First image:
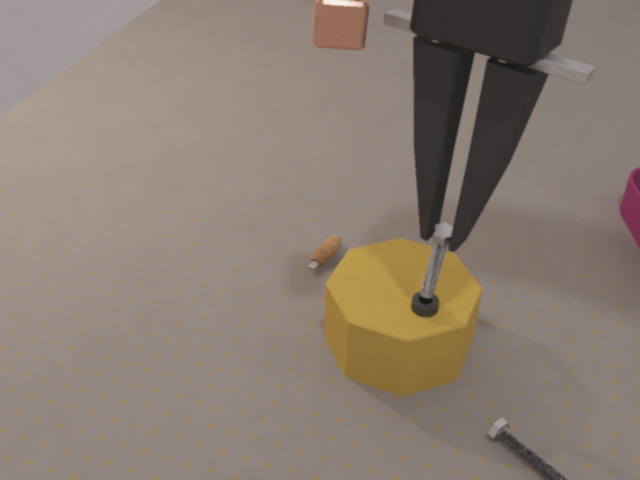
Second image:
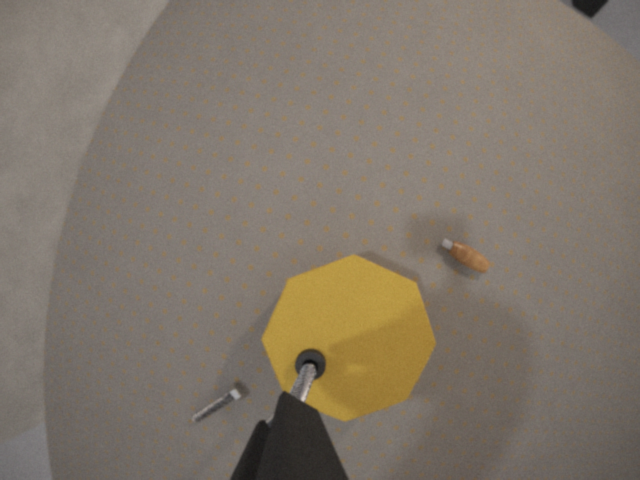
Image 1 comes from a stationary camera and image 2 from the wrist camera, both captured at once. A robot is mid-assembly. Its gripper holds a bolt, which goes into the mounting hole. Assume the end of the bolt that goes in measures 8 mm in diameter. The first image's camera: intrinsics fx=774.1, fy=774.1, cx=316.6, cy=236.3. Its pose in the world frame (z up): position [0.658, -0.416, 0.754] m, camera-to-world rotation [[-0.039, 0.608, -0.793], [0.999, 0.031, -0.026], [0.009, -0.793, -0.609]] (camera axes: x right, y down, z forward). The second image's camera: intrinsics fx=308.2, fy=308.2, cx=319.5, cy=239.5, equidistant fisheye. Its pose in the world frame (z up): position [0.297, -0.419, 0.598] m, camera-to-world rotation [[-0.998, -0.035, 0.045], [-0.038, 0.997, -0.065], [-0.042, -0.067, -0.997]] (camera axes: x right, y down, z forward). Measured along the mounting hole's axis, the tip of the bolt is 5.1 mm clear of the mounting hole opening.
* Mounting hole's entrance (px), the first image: (425, 299)
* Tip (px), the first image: (426, 293)
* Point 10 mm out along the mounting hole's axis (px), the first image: (427, 287)
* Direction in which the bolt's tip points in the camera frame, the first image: [-0.10, 0.72, 0.68]
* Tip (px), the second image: (309, 370)
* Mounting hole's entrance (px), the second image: (310, 366)
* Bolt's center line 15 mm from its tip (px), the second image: (303, 383)
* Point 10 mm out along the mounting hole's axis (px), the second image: (308, 373)
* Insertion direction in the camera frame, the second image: [0.04, 0.07, 1.00]
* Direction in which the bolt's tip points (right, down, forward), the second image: [0.15, -0.02, 0.99]
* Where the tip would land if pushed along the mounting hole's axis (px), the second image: (309, 367)
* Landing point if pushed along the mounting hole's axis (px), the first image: (426, 299)
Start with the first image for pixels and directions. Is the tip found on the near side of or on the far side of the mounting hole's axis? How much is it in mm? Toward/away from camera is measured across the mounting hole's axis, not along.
0.1 mm to the near side
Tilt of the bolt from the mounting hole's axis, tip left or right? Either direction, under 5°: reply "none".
Left
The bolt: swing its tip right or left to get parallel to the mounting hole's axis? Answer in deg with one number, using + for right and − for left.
6
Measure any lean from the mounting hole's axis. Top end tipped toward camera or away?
toward
